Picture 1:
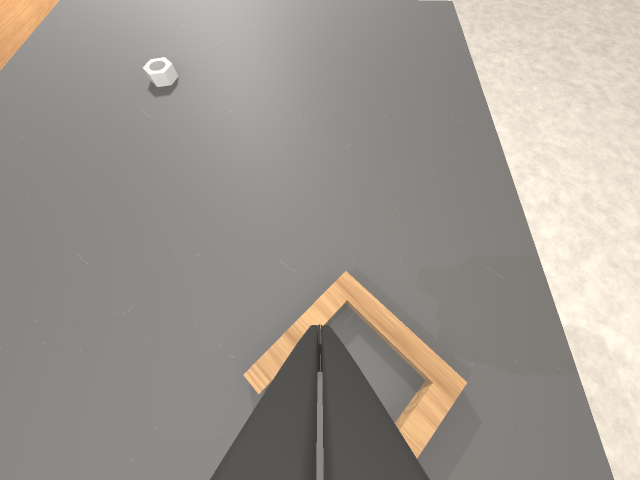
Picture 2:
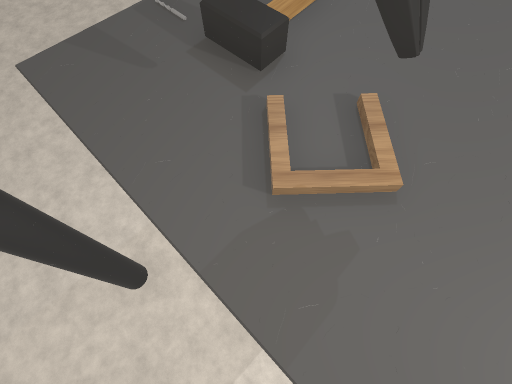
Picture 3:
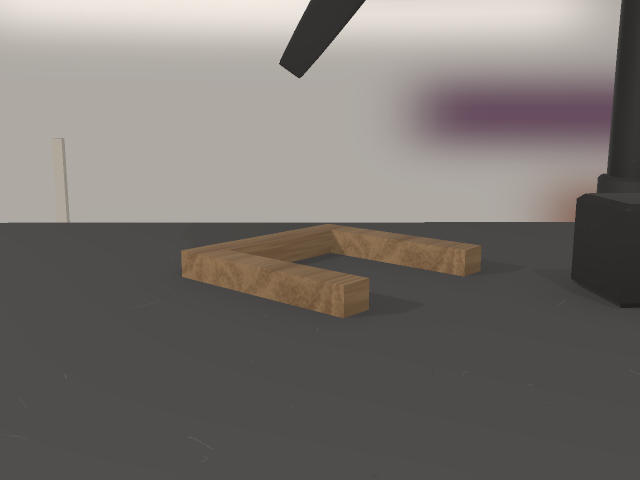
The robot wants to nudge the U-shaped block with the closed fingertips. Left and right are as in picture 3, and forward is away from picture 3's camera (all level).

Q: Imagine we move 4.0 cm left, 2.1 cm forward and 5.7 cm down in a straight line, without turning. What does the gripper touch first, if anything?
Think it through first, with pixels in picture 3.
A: Path of the gripper's tip: [289, 71] to [215, 184]
Height above the table: 10.6 cm to 5.0 cm
Nothing is in the way.
Answer: Nothing
